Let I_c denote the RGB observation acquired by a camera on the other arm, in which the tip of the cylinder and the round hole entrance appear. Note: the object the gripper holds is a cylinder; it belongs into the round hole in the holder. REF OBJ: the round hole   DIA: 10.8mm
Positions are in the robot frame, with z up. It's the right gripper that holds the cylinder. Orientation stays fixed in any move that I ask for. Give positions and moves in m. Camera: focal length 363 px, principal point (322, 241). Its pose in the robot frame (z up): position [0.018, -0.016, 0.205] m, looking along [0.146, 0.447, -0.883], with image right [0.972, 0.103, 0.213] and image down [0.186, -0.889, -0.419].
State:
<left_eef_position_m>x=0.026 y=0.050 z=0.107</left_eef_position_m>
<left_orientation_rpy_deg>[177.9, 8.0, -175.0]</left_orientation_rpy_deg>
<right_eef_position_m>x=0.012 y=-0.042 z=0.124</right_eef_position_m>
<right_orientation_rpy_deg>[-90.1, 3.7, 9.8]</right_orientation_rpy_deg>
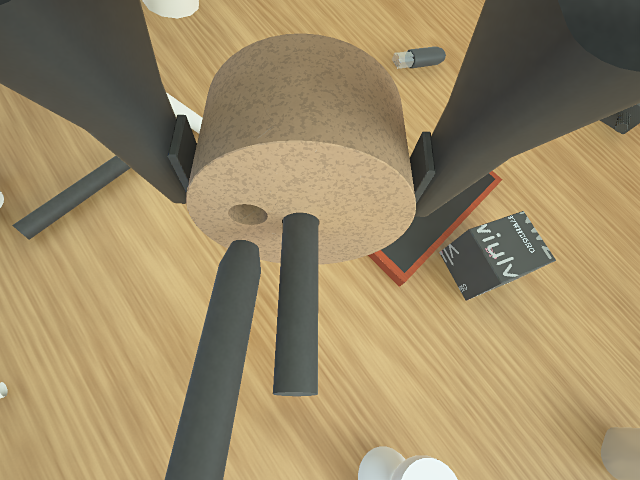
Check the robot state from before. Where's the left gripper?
x=0.026 y=0.050 z=0.107
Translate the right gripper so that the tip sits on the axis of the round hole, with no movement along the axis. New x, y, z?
x=0.012 y=-0.042 z=0.120
